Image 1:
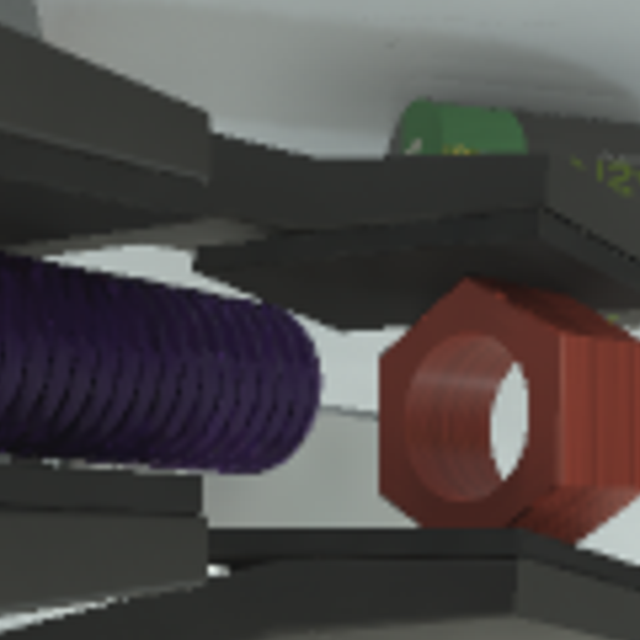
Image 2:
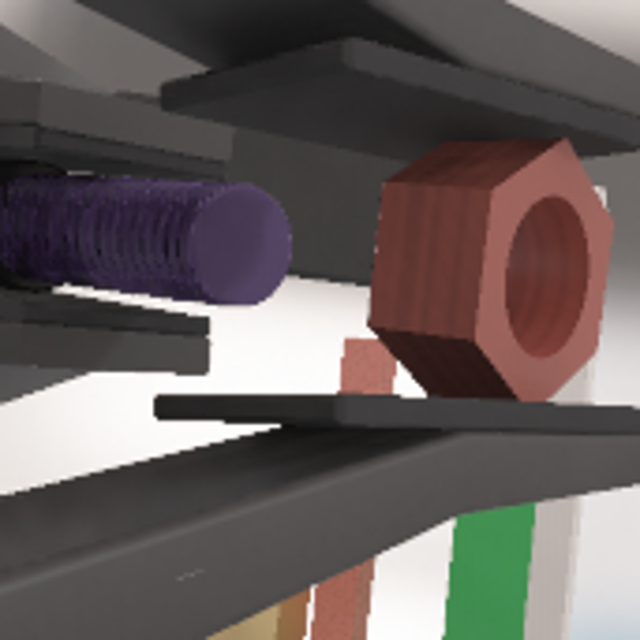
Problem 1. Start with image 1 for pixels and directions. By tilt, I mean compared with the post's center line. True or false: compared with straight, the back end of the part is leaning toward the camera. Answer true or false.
true

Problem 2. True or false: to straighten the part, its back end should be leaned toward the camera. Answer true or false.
false

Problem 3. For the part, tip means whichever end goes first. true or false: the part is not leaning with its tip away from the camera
false
